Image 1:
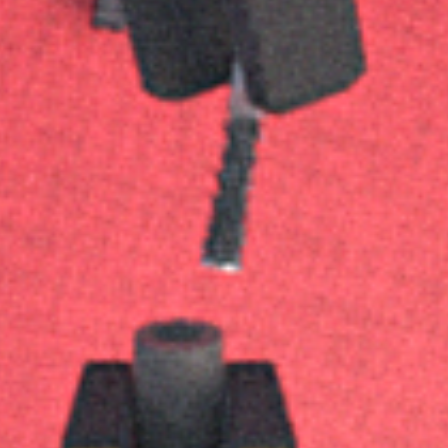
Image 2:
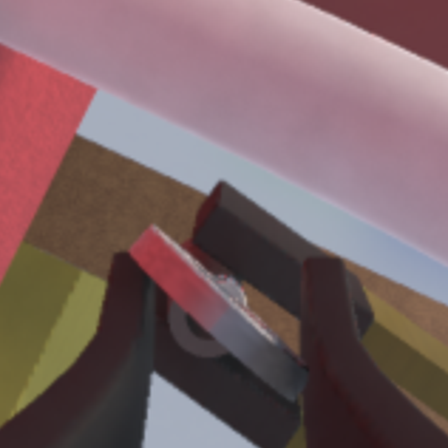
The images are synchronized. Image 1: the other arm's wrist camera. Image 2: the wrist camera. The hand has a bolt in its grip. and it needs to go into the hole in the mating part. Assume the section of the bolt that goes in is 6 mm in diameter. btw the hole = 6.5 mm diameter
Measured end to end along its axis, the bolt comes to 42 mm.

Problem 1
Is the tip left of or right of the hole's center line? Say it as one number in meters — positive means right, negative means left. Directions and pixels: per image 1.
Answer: 0.0050

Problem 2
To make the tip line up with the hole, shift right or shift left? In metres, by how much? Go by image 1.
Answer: left, 0.0050 m

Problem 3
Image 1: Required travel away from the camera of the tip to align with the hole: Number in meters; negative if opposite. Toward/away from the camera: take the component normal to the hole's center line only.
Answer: -0.0019

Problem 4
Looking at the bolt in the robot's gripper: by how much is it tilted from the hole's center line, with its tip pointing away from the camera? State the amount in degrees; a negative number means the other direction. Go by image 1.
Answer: -11

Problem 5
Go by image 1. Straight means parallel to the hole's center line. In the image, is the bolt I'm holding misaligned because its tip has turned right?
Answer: No

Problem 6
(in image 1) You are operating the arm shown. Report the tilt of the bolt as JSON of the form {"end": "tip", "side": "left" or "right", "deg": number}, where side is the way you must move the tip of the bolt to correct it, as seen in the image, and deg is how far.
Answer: {"end": "tip", "side": "right", "deg": 10}
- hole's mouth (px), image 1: [178, 333]
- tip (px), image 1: [218, 267]
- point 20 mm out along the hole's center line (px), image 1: [176, 173]
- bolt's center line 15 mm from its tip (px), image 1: [240, 146]
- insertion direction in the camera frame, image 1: [0.01, 0.90, 0.43]
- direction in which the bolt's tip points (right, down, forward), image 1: [-0.17, 0.95, 0.25]
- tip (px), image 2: [221, 298]
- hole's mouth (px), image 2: [209, 317]
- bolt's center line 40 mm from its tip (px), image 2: [220, 316]
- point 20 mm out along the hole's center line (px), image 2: [215, 370]
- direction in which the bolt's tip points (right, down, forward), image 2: [0.01, 0.24, 0.97]
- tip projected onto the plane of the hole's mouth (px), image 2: [219, 280]
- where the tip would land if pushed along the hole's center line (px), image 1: [218, 327]

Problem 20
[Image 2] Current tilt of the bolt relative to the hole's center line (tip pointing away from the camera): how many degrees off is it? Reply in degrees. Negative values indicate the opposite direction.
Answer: 15

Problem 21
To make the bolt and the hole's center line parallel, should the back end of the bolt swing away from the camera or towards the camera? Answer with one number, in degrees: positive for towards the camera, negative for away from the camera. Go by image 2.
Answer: -15
